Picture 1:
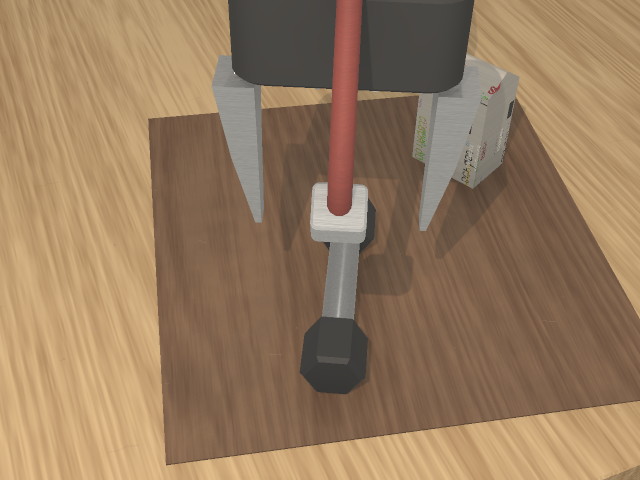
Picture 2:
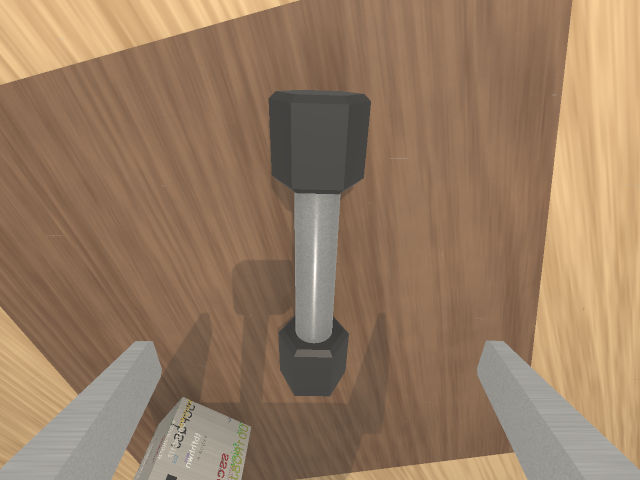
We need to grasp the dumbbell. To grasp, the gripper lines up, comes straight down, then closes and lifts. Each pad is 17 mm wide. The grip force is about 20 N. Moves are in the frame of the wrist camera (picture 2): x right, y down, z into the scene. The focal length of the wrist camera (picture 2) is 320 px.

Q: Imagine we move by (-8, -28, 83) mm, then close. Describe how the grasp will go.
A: It's held firmly, and lifts cleanly.

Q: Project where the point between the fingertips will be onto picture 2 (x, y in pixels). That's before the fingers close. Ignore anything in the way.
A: (306, 258)

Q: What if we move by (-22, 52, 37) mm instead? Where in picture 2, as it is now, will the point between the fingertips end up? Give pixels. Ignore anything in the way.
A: (271, 441)

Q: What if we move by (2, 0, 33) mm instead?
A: (323, 327)

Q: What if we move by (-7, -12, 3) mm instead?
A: (298, 317)

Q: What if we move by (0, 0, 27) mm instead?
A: (319, 332)

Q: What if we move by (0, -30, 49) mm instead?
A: (319, 258)

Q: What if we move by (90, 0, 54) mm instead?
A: (497, 316)

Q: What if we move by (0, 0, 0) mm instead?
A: (319, 356)

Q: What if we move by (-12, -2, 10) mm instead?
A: (288, 340)
